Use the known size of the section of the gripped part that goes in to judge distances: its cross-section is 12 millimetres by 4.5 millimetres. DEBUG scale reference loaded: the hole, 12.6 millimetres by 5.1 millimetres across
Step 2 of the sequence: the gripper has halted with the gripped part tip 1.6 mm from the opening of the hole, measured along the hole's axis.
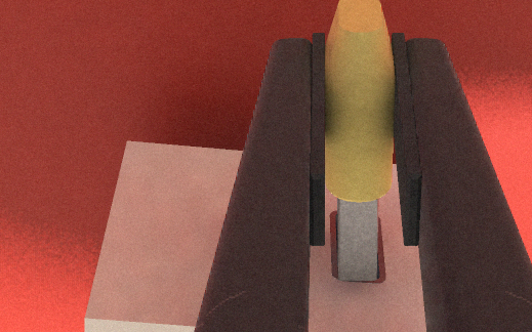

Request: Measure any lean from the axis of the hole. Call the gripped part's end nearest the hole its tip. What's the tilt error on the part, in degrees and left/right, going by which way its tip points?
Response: 6.5° right

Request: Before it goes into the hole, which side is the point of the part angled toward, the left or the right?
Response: It's angled toward the right.

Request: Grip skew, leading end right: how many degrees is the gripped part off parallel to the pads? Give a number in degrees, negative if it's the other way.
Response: 0.0

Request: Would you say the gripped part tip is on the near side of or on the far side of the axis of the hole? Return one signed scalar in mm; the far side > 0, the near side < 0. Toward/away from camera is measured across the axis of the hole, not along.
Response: -3.0

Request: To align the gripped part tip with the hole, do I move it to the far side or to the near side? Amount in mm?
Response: 3.0 mm to the far side

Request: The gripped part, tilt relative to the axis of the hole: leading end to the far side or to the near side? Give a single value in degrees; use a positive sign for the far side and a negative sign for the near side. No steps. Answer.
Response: 1.1

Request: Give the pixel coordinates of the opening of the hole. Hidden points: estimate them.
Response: (356, 245)

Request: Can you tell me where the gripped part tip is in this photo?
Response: (356, 250)

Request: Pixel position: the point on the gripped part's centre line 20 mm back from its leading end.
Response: (358, 108)

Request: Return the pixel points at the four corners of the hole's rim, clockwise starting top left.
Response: (335, 213), (374, 217), (380, 280), (337, 276)

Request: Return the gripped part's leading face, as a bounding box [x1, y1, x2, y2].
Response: [337, 220, 376, 282]

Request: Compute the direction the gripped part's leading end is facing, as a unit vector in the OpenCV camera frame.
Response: [0.00, 0.87, 0.49]

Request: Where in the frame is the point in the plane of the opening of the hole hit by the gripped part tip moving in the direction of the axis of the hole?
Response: (354, 260)

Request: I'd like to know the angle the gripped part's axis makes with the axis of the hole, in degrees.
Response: 6.6
